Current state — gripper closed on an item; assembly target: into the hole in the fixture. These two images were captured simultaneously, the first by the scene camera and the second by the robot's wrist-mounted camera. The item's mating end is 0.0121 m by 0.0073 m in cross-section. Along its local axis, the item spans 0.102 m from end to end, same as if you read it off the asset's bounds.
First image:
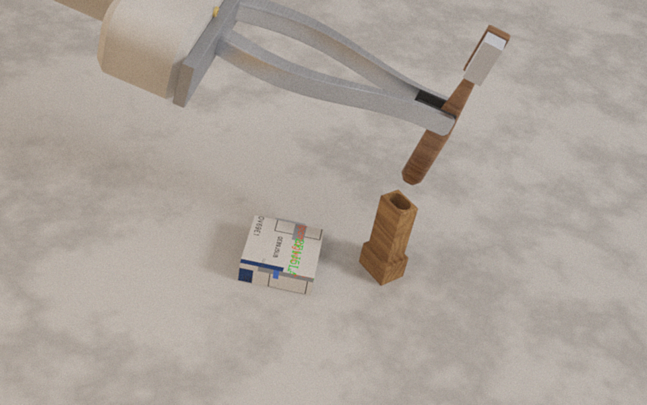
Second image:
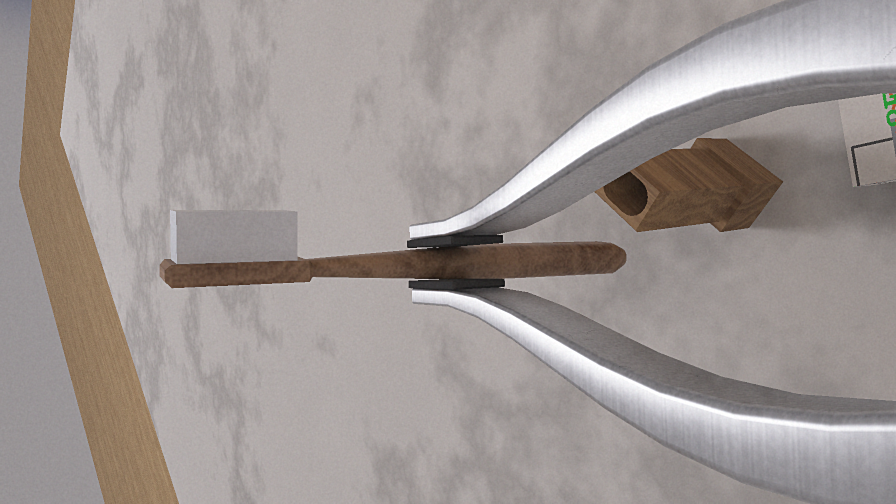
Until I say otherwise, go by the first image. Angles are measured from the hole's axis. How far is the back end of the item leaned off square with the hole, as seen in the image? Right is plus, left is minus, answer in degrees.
12°
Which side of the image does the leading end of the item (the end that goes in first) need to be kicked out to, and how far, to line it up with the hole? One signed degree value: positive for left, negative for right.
-12°
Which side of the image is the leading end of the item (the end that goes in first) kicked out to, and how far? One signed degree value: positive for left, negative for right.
12°
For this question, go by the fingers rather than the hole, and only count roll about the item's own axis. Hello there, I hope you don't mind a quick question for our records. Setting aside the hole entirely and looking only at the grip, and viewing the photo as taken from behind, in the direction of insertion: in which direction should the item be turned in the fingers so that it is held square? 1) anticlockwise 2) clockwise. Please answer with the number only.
1
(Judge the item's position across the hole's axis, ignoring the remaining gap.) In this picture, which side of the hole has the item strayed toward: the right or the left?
It has strayed toward the right.
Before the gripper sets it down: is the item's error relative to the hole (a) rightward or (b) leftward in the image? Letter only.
a
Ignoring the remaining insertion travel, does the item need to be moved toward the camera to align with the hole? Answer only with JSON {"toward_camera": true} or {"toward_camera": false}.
{"toward_camera": true}
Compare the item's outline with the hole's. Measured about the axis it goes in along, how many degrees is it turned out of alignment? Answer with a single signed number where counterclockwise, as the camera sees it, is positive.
+36 degrees
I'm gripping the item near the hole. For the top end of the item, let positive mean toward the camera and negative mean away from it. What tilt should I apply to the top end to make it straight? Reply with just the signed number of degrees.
-4
